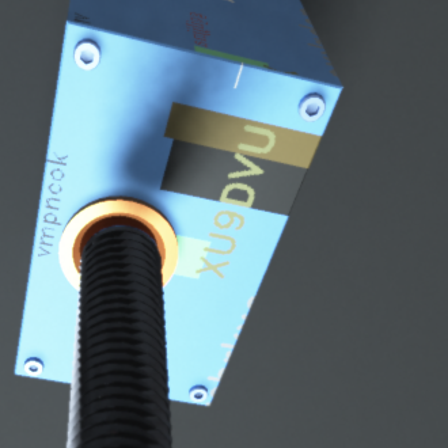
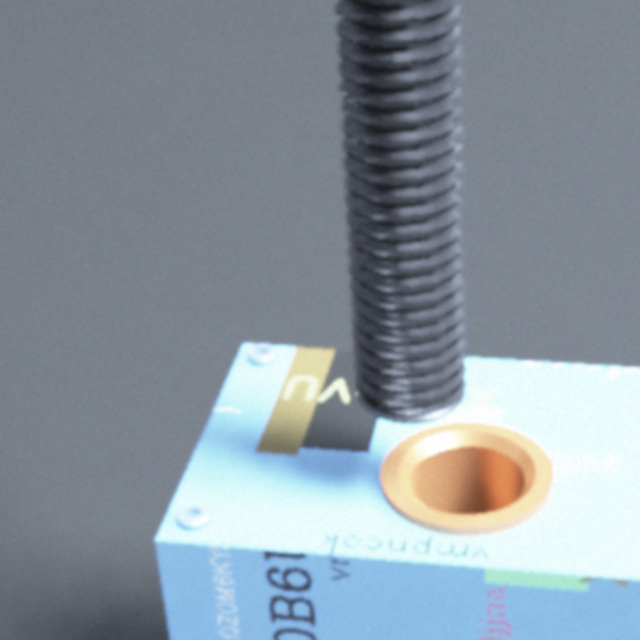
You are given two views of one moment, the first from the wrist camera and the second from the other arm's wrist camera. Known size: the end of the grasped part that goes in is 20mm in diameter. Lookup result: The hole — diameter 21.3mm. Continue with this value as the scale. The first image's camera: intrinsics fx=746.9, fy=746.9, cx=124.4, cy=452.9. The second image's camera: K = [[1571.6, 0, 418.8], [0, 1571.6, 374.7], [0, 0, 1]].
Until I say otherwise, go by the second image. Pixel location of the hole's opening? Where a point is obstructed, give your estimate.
(467, 471)

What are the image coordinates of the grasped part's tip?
(411, 394)

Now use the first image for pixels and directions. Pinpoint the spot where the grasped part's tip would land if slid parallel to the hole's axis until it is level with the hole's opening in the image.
(121, 222)

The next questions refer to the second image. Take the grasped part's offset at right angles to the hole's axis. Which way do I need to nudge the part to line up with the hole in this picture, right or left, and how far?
Right, 9.8 mm

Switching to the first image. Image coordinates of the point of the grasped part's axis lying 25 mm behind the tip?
(120, 322)

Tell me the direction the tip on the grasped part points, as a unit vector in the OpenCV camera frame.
[0.00, -0.73, 0.68]

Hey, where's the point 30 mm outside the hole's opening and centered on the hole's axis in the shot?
(118, 324)

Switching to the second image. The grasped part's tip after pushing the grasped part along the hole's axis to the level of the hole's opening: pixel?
(413, 472)

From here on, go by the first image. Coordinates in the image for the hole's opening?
(118, 255)

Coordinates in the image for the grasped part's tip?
(121, 259)

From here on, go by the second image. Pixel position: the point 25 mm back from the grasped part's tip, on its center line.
(407, 272)
